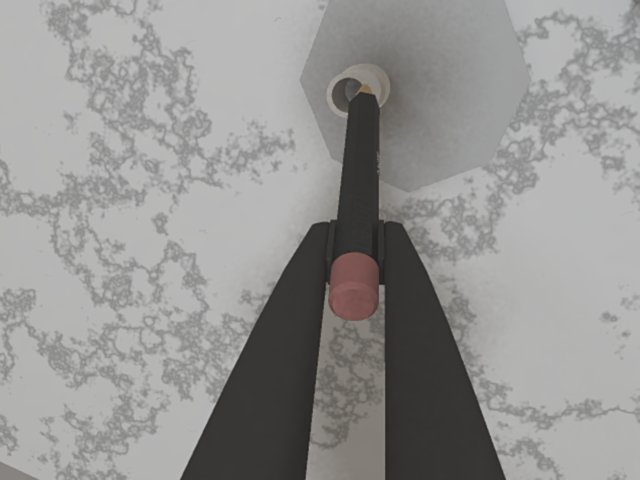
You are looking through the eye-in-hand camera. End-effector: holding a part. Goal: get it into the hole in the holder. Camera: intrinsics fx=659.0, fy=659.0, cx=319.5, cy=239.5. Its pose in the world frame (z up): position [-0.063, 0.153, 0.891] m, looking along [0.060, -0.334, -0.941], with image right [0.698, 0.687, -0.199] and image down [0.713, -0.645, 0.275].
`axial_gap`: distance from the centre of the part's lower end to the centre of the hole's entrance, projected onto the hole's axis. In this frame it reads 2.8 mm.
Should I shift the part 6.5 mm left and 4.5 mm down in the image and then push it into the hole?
No. Swing the part's back end 6° left and 18° up in the image, pivoting on its leading end. Then make that move, and slide it straight in.
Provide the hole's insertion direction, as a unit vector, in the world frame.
[0.00, 0.00, -1.00]
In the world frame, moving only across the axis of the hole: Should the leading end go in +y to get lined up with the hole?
no
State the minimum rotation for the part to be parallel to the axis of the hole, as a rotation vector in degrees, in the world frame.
[-8, -17, 0]
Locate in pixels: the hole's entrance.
(348, 95)
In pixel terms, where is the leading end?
(365, 83)
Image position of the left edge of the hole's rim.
(331, 95)
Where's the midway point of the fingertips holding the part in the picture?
(357, 232)
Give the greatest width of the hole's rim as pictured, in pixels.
35 px
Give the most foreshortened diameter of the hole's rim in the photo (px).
34 px
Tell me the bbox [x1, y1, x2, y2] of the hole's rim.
[331, 77, 365, 112]
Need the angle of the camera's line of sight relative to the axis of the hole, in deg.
10°
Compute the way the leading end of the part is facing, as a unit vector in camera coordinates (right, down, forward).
[0.08, -0.57, 0.82]
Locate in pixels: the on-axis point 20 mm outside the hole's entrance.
(339, 99)
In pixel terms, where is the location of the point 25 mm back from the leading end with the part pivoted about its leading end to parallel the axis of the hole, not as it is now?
(355, 87)
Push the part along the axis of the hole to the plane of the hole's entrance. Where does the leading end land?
(366, 82)
